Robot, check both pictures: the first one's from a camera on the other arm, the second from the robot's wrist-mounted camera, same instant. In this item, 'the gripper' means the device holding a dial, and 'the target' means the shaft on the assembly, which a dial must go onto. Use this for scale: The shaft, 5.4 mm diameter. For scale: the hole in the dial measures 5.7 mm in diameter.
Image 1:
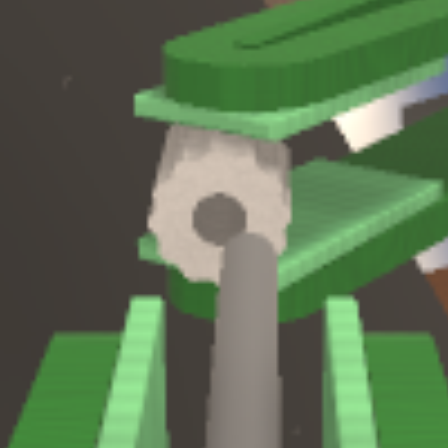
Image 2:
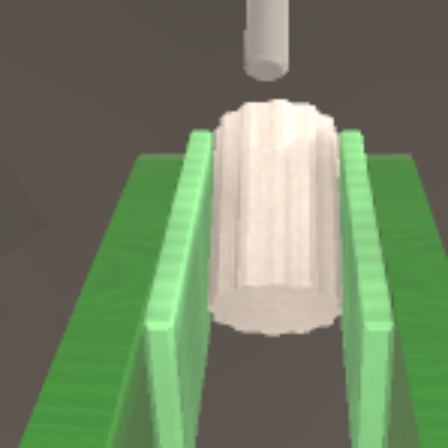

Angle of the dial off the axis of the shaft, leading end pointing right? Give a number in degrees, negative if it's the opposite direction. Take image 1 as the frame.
0

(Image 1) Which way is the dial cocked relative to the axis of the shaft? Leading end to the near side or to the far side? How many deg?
0°

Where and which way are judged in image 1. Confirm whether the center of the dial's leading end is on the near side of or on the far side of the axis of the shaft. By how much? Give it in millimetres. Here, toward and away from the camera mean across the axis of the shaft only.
1 mm to the near side
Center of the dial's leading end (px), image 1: (219, 219)
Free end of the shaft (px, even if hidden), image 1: (249, 256)
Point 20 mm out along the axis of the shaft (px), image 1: (251, 192)
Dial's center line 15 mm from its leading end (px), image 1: (224, 175)
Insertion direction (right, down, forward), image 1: [0.00, 0.30, -0.95]
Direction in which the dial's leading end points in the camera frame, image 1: [0.00, 0.30, -0.95]
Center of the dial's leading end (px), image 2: (276, 134)
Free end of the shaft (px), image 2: (266, 71)
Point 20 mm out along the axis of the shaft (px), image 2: (263, 217)
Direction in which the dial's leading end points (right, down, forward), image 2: [-0.01, -0.77, 0.63]
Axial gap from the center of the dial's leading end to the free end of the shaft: 7 mm
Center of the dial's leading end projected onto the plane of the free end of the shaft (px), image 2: (277, 86)
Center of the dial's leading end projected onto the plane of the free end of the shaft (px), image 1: (217, 244)
